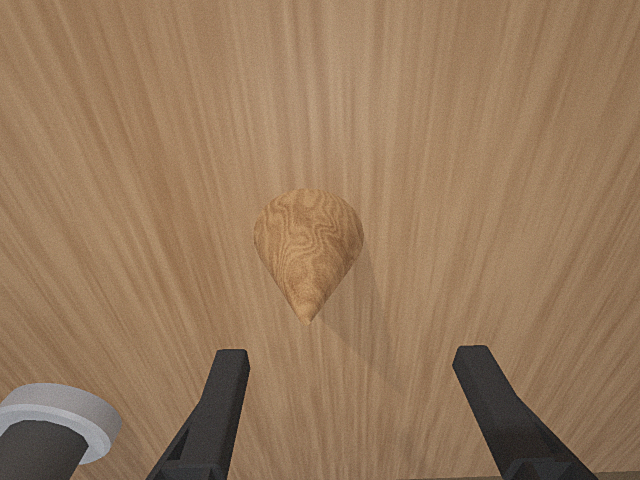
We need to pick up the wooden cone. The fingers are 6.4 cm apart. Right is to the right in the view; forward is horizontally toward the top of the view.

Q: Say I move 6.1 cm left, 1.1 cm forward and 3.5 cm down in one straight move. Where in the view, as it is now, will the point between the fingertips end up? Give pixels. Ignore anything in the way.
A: [187, 264]

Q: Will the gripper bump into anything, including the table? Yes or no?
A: No
